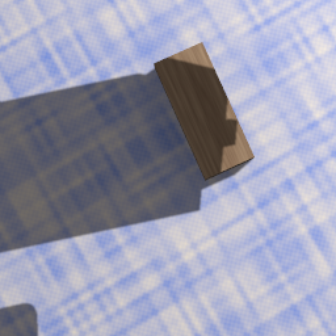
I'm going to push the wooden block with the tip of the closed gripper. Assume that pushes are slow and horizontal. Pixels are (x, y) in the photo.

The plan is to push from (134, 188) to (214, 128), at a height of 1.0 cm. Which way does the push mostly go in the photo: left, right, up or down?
right

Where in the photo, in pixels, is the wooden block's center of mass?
(203, 111)

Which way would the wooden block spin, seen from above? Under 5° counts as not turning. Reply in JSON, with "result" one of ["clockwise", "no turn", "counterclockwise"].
{"result": "counterclockwise"}
